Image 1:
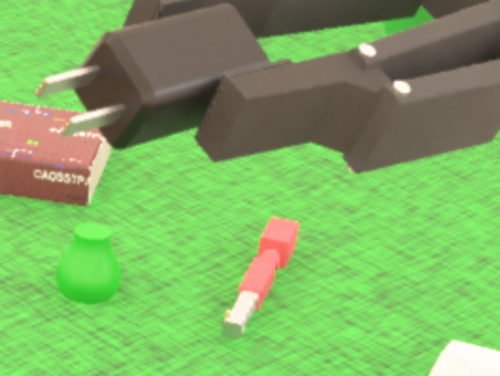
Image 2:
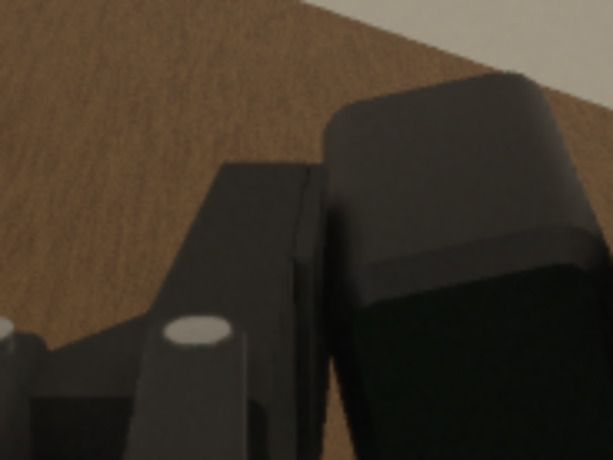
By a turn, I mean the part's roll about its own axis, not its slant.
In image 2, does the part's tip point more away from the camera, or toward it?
Away

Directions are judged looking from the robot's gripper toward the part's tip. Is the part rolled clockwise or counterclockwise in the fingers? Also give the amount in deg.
11.5° counterclockwise

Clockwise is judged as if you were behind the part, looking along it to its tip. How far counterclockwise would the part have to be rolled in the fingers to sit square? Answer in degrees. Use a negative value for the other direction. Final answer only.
-11.5

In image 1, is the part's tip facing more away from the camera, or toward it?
Toward
